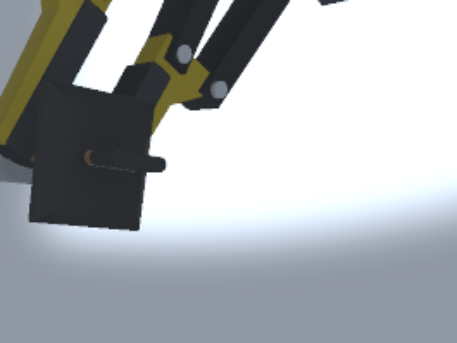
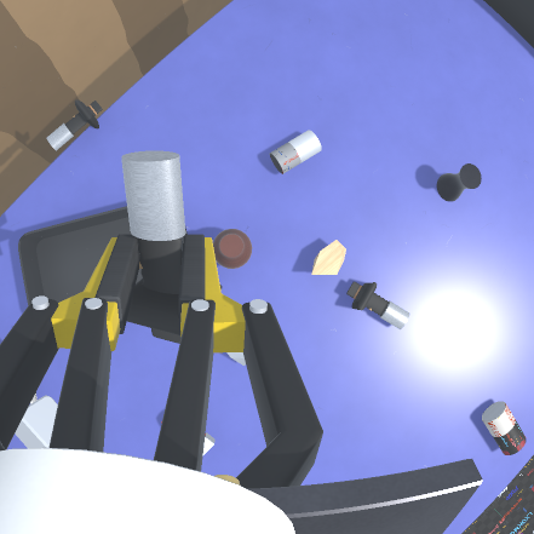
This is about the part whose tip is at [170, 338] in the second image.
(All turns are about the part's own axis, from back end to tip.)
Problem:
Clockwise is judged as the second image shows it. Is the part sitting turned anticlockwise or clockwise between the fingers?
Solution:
Clockwise
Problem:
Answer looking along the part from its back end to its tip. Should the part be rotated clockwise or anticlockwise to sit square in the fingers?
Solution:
Anticlockwise
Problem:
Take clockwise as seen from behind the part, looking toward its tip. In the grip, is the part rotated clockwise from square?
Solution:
Yes
